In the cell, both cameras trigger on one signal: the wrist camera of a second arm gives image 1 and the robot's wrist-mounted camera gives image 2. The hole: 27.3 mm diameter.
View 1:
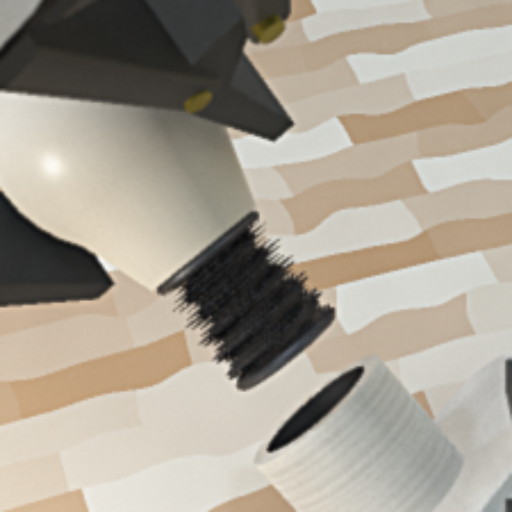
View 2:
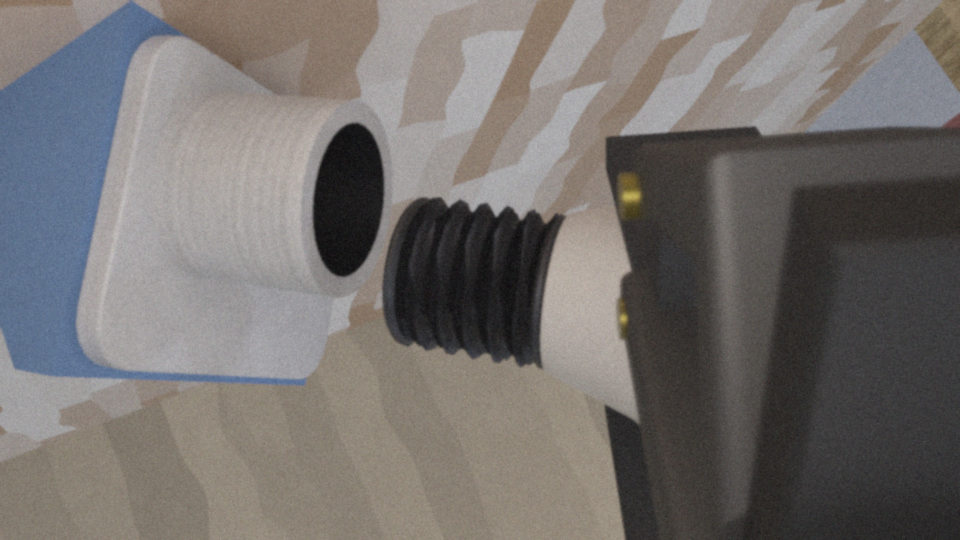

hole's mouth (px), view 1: (315, 408)
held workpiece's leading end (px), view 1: (289, 352)
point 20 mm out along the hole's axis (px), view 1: (252, 337)
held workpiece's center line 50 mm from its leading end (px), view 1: (122, 147)
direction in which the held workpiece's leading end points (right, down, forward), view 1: [0.61, 0.76, 0.22]
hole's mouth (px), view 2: (351, 200)
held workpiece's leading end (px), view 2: (410, 270)
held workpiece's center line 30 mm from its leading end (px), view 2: (585, 297)
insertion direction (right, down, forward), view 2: [-0.95, -0.12, 0.30]
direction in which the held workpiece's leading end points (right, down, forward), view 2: [-0.95, -0.14, 0.27]
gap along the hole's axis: 13.9 mm
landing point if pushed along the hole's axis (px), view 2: (336, 260)
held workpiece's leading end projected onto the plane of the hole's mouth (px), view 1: (334, 404)
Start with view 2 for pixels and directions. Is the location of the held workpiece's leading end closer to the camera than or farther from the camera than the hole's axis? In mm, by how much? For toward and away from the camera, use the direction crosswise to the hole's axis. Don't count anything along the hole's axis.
closer, 2.9 mm
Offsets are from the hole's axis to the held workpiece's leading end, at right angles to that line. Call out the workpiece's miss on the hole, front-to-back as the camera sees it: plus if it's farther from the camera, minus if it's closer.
-2.9 mm
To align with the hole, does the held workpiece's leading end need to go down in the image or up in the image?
up
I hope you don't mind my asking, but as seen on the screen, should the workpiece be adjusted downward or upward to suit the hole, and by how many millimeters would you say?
Upward, 10.6 mm
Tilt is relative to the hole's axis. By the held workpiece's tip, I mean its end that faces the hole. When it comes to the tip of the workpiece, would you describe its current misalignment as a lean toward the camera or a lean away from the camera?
Toward
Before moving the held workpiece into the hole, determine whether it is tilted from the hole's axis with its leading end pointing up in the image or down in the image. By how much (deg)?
up, 1°
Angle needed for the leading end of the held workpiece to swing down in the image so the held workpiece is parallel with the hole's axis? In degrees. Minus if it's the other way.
1
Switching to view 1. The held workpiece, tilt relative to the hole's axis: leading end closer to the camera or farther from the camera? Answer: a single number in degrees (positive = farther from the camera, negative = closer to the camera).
0
